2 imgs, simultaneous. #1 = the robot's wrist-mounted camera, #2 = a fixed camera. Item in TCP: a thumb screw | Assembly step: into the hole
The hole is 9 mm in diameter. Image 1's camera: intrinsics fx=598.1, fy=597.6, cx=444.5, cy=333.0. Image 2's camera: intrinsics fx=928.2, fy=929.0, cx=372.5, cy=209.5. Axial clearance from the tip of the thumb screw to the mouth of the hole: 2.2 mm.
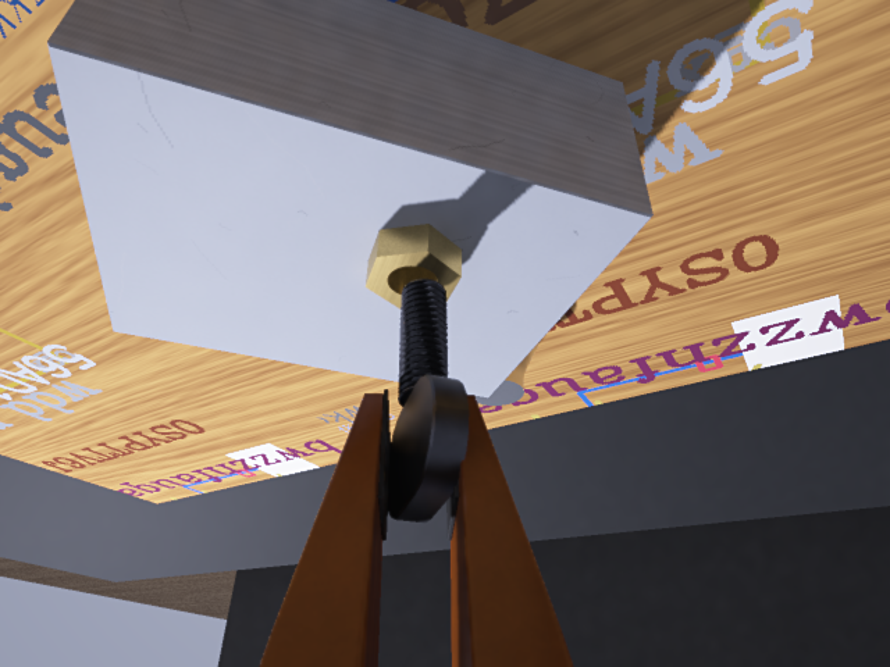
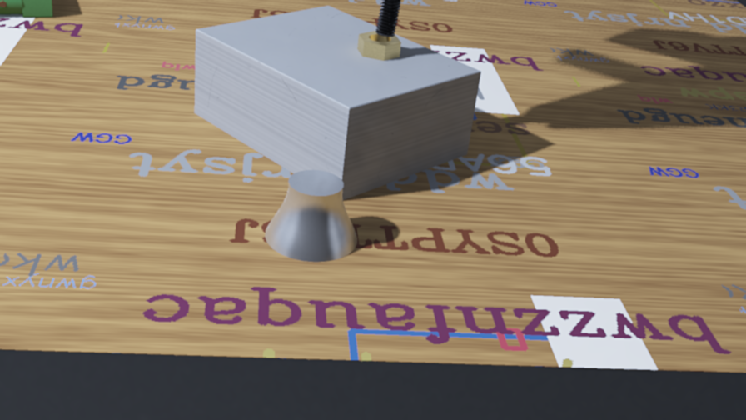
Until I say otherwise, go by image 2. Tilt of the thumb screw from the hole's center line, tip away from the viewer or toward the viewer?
toward

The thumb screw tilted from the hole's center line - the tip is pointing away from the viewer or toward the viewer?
toward

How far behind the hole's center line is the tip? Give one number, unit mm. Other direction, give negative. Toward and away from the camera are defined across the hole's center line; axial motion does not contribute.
-1.0

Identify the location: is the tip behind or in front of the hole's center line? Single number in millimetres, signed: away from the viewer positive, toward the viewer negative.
-1.0

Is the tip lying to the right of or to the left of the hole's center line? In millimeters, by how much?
1.8 mm right

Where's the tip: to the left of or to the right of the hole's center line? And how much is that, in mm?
1.8 mm right
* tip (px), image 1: [424, 292]
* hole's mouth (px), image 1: [412, 282]
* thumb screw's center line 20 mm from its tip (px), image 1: [423, 389]
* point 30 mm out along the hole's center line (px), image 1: [402, 441]
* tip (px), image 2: [385, 34]
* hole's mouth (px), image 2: [379, 38]
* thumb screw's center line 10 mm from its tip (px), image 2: [389, 9]
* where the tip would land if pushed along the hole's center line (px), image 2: [384, 39]
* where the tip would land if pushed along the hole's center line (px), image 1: [424, 282]
